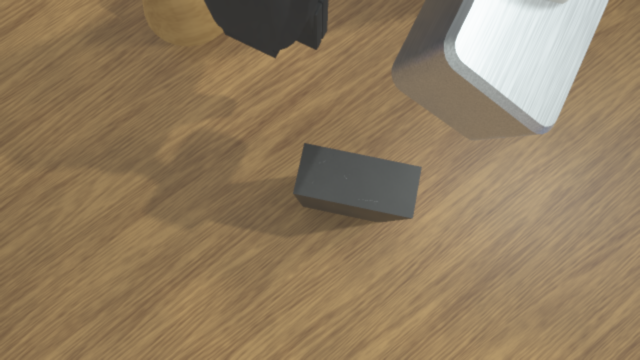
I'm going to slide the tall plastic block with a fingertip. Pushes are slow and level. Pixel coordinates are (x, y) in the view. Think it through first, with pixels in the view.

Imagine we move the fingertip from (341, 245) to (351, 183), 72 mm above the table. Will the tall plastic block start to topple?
Center of mass: (349, 191)
The push is 72 mm up, and the edge of the base is 13 mm past the center of mass.
Tipping takes table friction over about 0.2, and most tables have more.
Answer: Yes.
